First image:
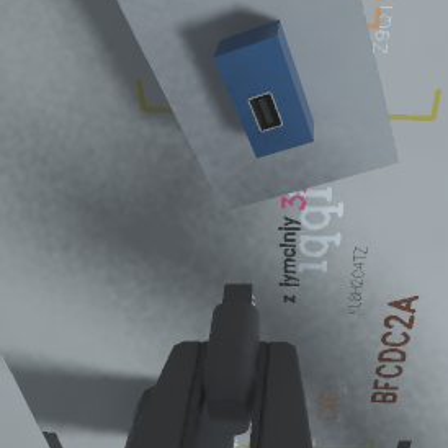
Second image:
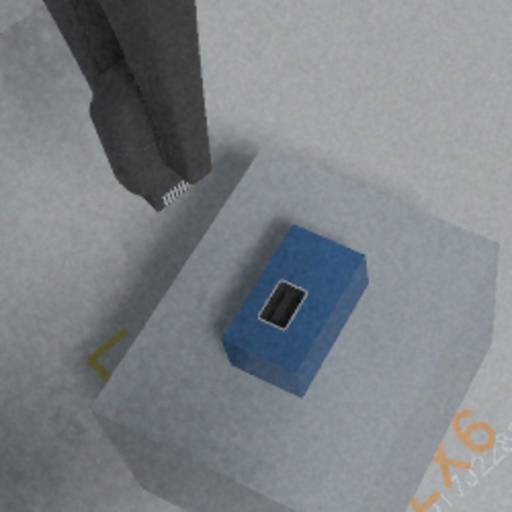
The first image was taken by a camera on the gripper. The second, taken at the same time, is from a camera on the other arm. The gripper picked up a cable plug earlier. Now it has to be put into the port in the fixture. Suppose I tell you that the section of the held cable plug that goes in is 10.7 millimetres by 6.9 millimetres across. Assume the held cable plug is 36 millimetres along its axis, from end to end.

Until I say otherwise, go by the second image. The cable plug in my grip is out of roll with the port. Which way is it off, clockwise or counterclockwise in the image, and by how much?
Clockwise, by 18.1°.
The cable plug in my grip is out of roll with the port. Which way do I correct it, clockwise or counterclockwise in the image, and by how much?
Counterclockwise, by 18.1°.
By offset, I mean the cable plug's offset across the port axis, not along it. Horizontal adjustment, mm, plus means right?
16 mm
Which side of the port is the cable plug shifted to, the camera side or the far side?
The camera side, 5 mm.
